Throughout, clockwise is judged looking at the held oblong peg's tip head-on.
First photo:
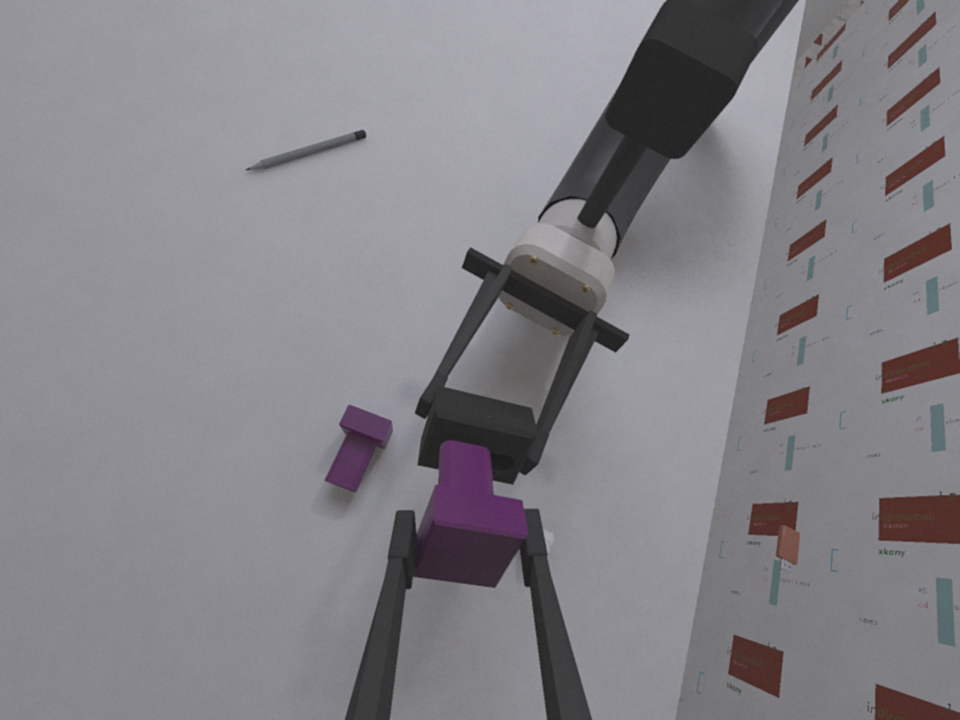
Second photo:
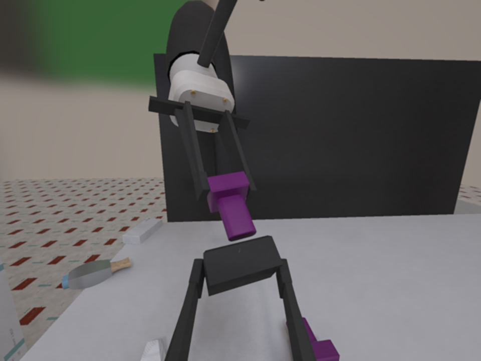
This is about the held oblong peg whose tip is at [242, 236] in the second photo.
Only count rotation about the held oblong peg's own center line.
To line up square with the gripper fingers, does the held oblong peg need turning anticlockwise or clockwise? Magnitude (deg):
clockwise, 17.1°
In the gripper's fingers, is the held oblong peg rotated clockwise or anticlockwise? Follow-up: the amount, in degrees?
anticlockwise, 17.1°
